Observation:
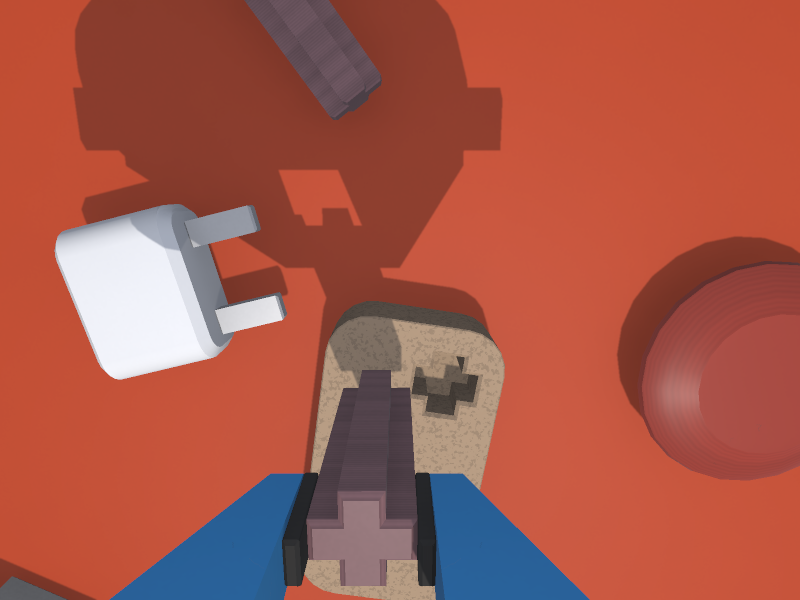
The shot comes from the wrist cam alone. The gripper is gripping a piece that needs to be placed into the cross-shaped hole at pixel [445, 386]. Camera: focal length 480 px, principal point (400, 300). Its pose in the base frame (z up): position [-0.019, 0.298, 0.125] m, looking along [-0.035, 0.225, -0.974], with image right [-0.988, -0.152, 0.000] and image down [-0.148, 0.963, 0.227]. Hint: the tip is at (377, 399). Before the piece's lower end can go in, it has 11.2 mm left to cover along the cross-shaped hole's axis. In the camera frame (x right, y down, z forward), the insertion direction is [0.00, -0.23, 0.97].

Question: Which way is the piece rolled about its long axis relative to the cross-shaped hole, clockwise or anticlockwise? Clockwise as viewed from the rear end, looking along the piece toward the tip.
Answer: anticlockwise

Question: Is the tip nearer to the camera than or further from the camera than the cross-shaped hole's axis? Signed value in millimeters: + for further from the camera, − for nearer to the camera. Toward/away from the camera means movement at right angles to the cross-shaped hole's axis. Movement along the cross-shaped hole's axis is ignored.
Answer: -3

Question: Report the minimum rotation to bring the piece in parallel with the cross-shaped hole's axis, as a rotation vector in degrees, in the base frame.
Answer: [0, 0, 0]

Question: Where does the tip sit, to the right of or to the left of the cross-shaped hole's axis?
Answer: left

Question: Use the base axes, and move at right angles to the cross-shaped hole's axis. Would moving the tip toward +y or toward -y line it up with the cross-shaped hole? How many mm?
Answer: -y, 1 mm

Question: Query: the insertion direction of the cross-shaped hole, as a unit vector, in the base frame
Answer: [0.00, 0.00, -1.00]

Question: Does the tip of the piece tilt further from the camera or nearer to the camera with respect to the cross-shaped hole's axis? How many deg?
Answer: 0°

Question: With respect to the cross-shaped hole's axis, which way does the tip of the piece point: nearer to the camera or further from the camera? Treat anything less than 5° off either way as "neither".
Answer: neither

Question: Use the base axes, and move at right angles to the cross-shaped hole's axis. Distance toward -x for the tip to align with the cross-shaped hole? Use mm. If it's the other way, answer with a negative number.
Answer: 16

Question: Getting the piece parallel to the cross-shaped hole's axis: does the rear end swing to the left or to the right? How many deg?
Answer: 0°

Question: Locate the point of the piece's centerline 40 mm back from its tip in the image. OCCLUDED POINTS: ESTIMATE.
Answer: (364, 521)

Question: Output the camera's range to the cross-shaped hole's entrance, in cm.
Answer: 11.9 cm

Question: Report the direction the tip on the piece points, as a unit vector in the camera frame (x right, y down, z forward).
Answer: [0.00, -0.22, 0.97]

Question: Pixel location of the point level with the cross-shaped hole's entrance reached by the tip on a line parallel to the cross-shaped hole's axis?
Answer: (379, 379)

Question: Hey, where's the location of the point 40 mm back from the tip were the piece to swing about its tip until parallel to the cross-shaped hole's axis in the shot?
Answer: (363, 522)

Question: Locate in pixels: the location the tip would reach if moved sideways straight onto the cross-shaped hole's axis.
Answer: (449, 406)

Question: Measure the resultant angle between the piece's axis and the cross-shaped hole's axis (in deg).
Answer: 0°
